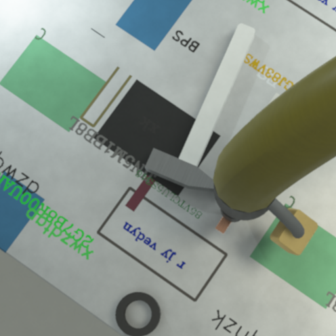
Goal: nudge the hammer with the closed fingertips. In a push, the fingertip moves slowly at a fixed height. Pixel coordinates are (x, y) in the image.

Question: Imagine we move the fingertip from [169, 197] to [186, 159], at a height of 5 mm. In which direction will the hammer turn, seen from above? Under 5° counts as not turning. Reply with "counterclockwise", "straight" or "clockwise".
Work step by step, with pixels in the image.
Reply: In the image, it goes mostly up.
The center of mass is at [184, 163].
The push's line passes through the center of mass.
Pushing up, through the center of mass, slides it with almost no turn.
Answer: straight
